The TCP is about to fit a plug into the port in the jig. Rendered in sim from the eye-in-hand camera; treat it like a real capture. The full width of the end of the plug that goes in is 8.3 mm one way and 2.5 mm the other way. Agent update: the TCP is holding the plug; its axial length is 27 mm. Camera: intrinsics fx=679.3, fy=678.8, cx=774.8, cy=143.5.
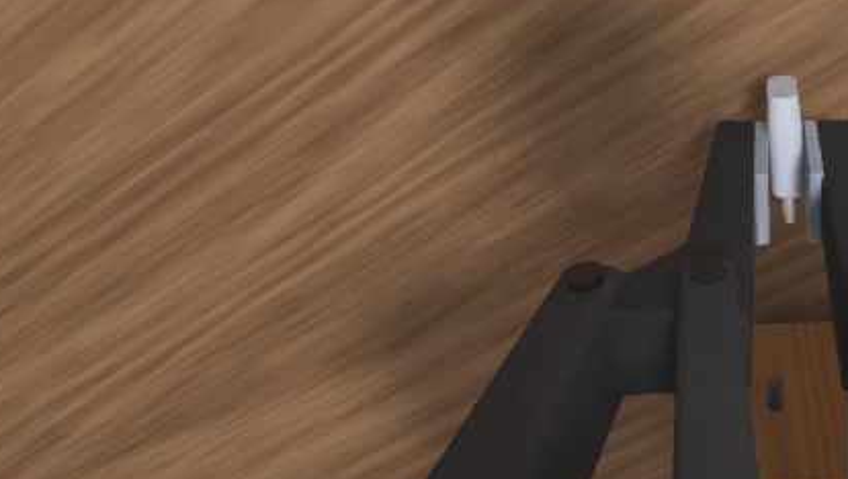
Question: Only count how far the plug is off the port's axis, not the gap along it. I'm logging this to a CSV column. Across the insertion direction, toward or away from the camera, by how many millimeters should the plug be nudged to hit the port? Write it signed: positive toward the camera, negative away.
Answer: 9
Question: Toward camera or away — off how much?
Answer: 9 mm away from the camera.
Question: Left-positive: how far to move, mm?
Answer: 3 mm
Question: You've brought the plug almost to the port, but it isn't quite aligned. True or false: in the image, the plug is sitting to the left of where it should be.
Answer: False
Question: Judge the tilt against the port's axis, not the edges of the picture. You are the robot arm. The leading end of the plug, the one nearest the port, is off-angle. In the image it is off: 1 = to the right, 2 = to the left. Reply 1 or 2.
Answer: 1
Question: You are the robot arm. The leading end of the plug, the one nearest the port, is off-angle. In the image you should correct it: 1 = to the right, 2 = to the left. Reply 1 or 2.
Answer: 2
